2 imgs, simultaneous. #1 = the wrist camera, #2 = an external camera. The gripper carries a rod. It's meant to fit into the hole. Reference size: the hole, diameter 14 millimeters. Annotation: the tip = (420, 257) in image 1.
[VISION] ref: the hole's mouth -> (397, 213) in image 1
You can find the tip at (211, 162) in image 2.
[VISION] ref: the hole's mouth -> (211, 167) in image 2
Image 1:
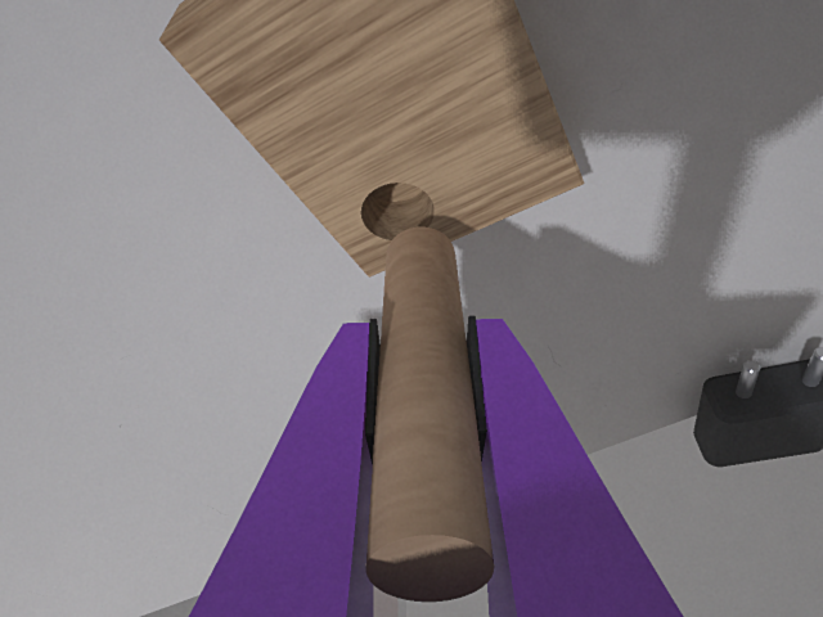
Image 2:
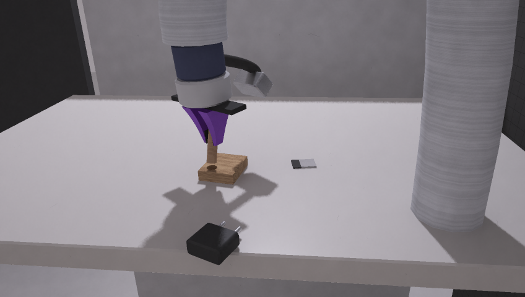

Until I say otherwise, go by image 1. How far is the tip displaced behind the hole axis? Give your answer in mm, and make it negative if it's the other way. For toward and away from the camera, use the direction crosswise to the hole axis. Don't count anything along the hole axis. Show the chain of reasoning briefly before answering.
Image 1: tip at (420, 257), hole at (397, 213)
Image 2: tip at (211, 162), hole at (211, 167)
Let g be the gap along the axis, d the offset away from image 1's camera, and s the offset to the right in image 1
s ≈ 3.7 mm
In image 1 it looks 8.2 mm out along the axis: 0.63 g + 0.78 d - 0.02 s = 8.2
In image 2 it looks 6.7 mm out along the axis: 0.9 g - 0.28 d - 0.34 s = 6.7
Solving: g = 9.7 mm, d = 2.8 mm
Answer: 2.8
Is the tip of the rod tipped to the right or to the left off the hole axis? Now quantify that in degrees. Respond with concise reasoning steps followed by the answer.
Tip at (420, 257)
50 mm back along its center line: (427, 491)
If it were straight, that would be at (444, 533)
The difference has a component of 14.9 px to the left
At about 8.44 px/mm, that's 14.9 / 8.44 = 1.8 mm
Its back end leans asin(1.8 / 50) = 2° that way, so its tip points to the right
Answer: 2° right
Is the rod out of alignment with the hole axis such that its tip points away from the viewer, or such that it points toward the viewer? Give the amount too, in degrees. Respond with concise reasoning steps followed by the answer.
If it were straight, the rod would be seen about 43° from end-on
It's seen about 32° from end-on
Its back end leans 43 - 32 = 11° toward the viewer, so its tip points away from the viewer
Answer: 11° away
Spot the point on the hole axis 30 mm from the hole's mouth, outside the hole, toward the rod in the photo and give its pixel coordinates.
(403, 335)
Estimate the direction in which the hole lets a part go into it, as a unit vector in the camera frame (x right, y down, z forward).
[-0.05, -0.75, 0.66]
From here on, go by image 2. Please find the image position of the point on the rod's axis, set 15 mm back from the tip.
(212, 150)
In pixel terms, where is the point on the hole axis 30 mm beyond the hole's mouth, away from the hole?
(210, 146)
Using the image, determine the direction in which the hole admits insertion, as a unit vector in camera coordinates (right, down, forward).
[0.02, 0.92, 0.40]
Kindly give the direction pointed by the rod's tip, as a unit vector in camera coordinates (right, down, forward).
[-0.09, 0.97, 0.23]
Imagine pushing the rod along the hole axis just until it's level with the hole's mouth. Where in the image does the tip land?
(212, 169)
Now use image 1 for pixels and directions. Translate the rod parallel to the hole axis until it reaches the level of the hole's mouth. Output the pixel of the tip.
(417, 223)
